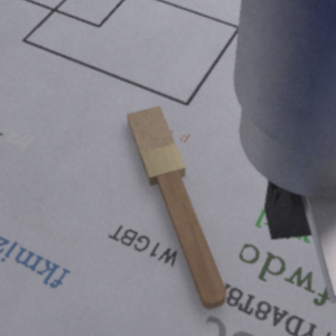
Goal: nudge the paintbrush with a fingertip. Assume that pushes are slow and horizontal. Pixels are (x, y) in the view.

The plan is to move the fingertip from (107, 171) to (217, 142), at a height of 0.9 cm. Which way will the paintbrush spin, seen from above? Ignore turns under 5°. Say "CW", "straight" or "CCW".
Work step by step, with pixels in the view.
In the view, it goes mostly right.
The center of mass is at (171, 187).
The push's line passes above the center of mass.
Pushing right, above the center of mass, turns it clockwise.
Answer: CW
